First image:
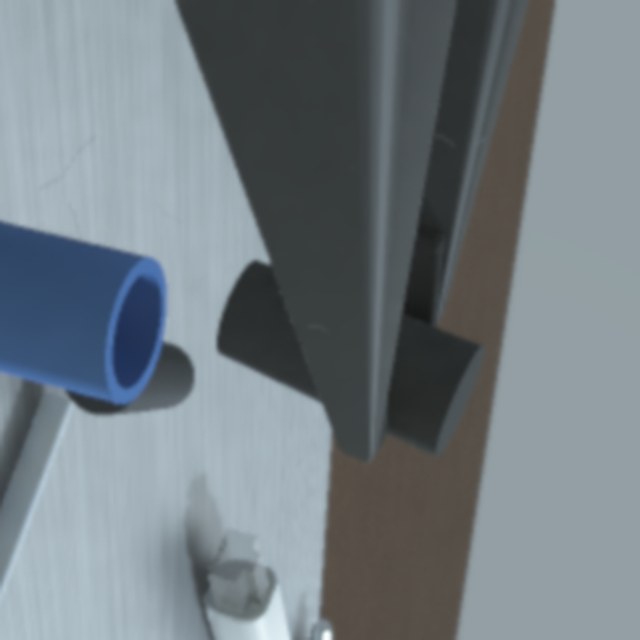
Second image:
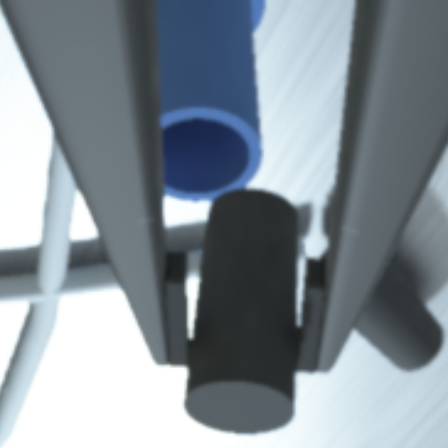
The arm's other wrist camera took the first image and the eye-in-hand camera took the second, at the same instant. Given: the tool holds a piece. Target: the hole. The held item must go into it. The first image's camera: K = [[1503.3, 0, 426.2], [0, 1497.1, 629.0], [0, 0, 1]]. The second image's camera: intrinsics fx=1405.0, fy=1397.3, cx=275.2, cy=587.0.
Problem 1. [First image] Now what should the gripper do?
Tilt the piece's tail end 9° toward the top of the picture and 2° toward the viewer, pivoting on its tip. Shift the piece 5 mm toward the bottom of the picture and 4 mm toward the viewer. Then slide it straight in.
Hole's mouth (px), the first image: (137, 331)
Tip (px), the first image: (239, 307)
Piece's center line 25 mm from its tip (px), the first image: (451, 398)
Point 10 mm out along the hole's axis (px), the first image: (225, 353)
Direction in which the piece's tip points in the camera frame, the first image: [-0.91, -0.40, 0.08]
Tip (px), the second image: (253, 215)
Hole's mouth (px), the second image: (197, 157)
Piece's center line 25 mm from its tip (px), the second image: (239, 402)
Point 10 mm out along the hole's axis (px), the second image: (201, 220)
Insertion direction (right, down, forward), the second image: [-0.06, -0.89, 0.46]
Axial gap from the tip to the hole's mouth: 9 mm
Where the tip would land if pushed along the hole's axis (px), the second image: (249, 158)
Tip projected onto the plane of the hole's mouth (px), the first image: (159, 288)

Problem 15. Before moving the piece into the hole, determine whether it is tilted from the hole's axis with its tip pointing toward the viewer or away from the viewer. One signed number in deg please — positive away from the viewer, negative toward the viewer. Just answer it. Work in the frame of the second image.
-6
